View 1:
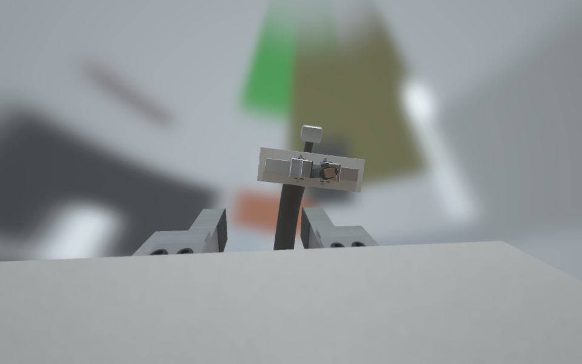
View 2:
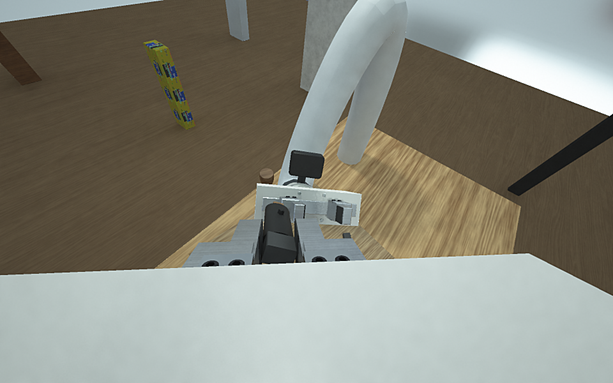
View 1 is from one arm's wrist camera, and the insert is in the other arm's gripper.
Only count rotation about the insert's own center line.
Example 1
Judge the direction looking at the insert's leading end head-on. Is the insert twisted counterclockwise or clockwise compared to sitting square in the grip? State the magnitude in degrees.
17.2° counterclockwise
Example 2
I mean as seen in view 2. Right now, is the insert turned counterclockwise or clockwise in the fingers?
Clockwise
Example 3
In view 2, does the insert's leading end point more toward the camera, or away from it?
Away
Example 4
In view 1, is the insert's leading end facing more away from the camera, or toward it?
Toward
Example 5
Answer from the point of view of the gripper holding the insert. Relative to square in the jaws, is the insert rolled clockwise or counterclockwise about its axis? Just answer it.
Clockwise
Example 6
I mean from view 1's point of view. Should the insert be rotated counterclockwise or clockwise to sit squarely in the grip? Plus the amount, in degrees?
17.2° clockwise
